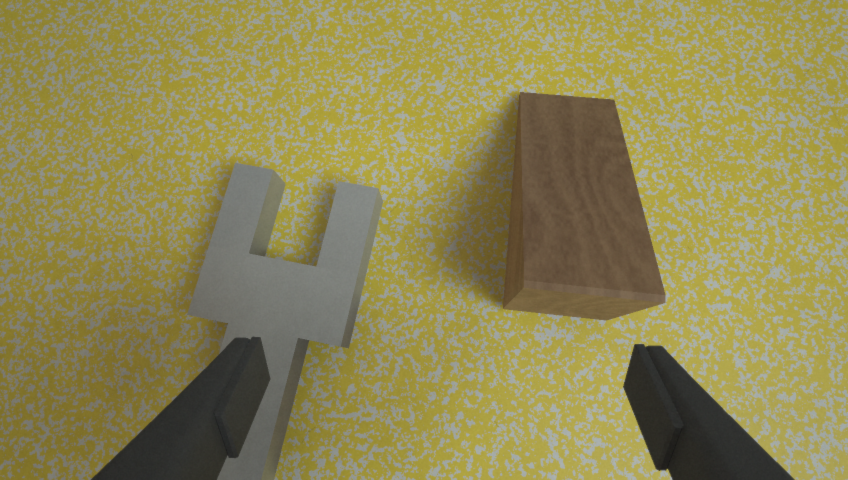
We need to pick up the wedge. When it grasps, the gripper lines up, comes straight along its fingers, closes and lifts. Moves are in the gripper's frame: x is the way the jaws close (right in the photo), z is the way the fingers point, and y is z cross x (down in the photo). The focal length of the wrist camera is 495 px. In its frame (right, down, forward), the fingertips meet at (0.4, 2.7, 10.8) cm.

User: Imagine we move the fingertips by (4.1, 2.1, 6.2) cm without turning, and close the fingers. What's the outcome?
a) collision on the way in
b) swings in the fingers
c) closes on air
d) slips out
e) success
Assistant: e

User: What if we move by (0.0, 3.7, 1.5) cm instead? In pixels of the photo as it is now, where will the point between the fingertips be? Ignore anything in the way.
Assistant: (442, 420)

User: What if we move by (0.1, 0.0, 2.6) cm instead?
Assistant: (448, 289)
